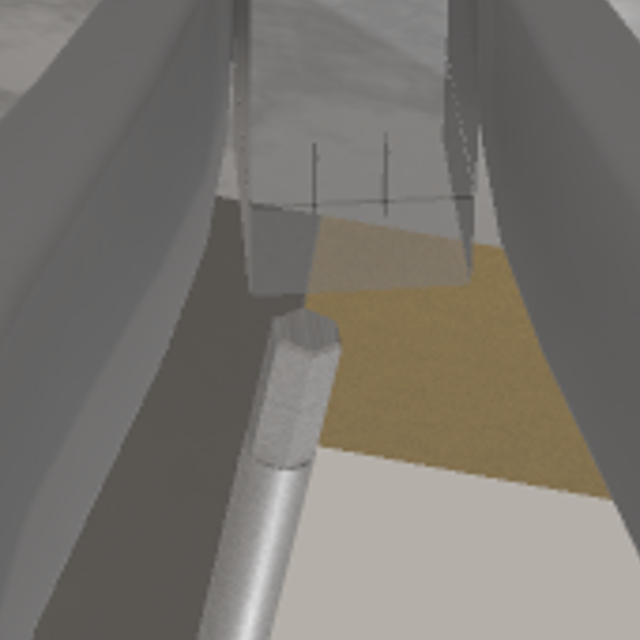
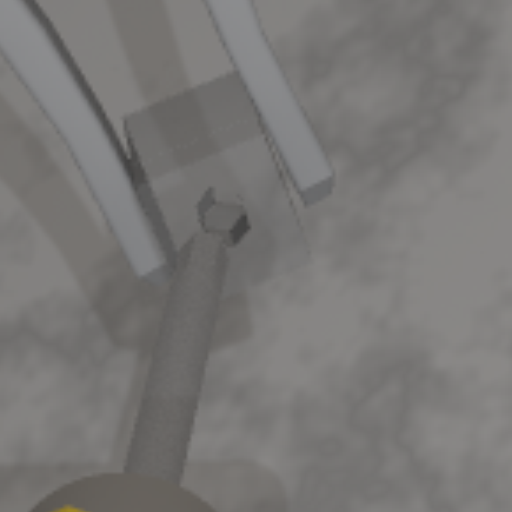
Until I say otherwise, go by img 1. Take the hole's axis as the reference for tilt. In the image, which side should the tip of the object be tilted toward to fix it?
Left

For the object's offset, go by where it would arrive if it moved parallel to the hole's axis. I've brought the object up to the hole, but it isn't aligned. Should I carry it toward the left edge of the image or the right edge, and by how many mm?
The right edge, 2.5 mm

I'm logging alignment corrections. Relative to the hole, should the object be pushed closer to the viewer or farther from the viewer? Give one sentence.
It should be pushed farther from the viewer.

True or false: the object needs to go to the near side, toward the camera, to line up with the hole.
False
